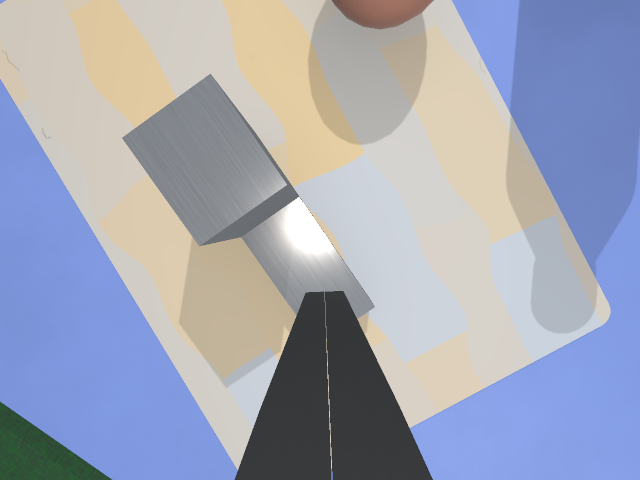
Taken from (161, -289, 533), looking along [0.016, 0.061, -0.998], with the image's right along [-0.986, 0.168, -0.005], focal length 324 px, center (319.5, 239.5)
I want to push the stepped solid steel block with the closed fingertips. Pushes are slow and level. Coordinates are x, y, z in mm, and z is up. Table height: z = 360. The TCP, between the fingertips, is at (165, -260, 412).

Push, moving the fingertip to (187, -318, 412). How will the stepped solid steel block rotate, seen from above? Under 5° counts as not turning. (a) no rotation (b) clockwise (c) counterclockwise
c
